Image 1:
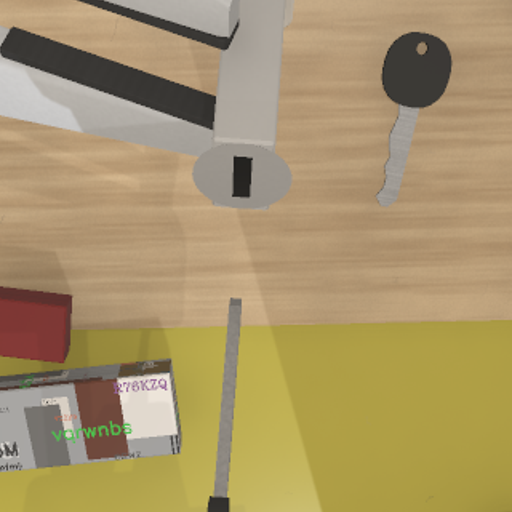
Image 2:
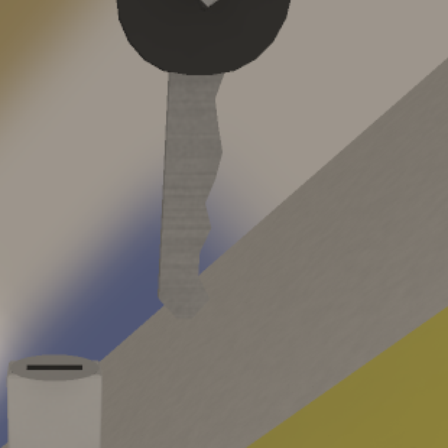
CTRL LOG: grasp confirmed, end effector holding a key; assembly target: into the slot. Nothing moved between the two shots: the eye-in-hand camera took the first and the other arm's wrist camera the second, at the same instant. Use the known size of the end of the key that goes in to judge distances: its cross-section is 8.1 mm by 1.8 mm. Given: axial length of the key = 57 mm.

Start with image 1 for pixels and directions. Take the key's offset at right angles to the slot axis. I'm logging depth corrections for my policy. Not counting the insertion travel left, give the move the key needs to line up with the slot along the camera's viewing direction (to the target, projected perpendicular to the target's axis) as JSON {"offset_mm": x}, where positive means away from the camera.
{"offset_mm": -19.9}
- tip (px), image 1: [236, 302]
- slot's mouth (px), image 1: [242, 177]
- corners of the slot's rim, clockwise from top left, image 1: [233, 155], [252, 157], [249, 197], [232, 196]
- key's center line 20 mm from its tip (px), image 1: [226, 418]
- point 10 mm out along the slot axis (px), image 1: [237, 239]
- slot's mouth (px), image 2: [54, 367]
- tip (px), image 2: [183, 317]
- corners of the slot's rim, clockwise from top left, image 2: [26, 365], [82, 365], [82, 369], [26, 369]
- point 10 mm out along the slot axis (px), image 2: [54, 304]
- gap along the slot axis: 8.0 mm
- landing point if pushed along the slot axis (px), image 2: [180, 367]
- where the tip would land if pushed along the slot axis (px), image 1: [239, 258]
